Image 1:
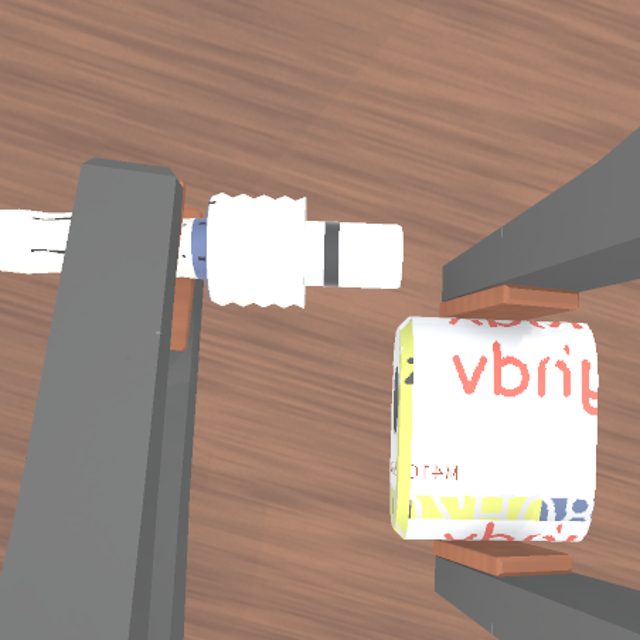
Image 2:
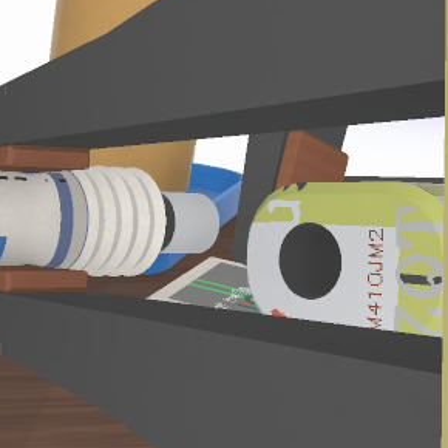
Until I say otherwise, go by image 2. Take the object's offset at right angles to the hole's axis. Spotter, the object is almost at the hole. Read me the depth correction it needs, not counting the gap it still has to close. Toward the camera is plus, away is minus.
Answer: +17.9 mm
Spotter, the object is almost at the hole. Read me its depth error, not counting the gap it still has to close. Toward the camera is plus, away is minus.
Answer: -17.9 mm
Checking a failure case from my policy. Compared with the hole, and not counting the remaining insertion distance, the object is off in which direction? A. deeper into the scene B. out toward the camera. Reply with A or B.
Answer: A
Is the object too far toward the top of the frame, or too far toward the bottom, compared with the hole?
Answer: Too far toward the top
